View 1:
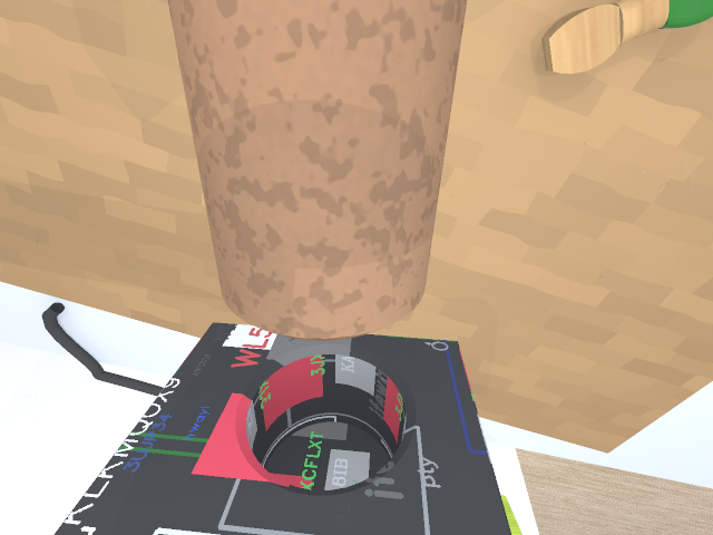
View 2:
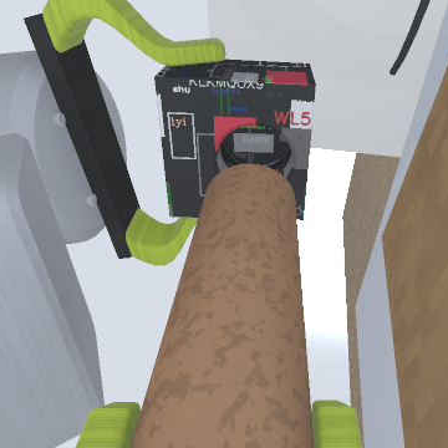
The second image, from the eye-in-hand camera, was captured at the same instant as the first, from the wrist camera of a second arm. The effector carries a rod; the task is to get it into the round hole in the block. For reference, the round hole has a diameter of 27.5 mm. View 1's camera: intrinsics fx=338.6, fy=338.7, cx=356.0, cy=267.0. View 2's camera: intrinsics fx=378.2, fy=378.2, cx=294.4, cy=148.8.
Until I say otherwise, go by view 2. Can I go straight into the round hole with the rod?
Yes. It's lined up and straight, so push it straight in.
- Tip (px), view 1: (325, 286)
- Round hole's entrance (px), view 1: (327, 402)
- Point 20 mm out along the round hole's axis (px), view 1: (326, 307)
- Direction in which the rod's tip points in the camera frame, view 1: [-0.03, 0.88, 0.47]
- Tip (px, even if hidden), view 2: (250, 199)
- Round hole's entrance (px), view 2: (254, 161)
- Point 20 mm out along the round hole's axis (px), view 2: (251, 192)
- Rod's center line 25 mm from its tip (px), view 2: (244, 256)
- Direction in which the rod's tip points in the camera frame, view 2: [-0.04, -0.46, 0.89]
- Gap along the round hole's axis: 23 mm
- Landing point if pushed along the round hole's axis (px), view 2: (254, 161)
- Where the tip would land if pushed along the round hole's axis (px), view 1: (327, 402)
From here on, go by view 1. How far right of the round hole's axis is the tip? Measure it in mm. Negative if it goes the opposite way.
0
